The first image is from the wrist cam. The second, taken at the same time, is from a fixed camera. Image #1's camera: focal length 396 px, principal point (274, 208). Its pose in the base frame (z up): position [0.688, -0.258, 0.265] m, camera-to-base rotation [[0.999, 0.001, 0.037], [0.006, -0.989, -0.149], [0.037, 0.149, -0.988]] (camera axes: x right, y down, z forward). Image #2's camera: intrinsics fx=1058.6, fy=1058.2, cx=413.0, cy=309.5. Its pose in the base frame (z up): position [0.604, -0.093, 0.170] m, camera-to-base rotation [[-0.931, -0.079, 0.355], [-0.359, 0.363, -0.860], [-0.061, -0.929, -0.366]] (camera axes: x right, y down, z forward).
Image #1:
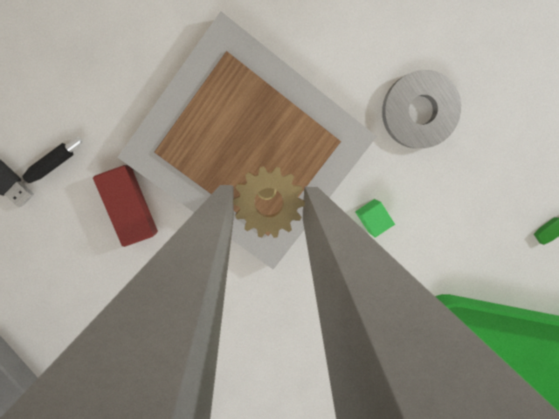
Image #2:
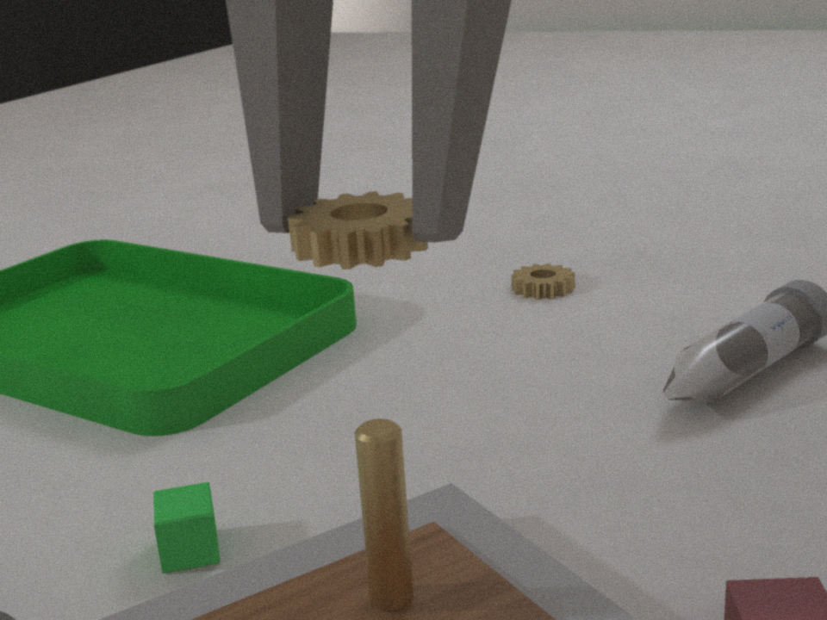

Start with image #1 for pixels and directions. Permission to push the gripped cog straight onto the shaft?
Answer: Yes. It's lined up and straight, so push it straight on.
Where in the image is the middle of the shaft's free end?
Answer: (266, 190)
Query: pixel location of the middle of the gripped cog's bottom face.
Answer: (268, 200)
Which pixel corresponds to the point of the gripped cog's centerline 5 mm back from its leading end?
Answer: (268, 202)
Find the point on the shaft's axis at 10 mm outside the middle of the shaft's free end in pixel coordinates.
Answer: (266, 192)
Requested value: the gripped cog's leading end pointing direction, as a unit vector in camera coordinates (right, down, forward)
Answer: [-0.03, -0.13, 0.99]
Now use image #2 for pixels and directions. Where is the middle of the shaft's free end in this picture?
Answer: (377, 427)
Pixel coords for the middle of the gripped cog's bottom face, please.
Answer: (361, 244)
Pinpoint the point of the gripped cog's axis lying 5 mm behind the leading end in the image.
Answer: (359, 221)
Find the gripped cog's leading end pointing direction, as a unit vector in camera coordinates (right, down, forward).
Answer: [0.07, 0.92, 0.38]
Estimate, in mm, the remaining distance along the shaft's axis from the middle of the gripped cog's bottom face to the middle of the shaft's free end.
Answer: 42.0 mm
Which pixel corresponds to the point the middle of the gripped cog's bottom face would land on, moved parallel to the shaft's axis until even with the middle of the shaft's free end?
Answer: (377, 427)
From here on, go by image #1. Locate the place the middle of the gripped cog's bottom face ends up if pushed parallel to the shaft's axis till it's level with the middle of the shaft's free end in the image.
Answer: (266, 190)
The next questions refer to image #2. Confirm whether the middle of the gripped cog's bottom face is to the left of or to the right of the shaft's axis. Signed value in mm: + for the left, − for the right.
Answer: 0.1
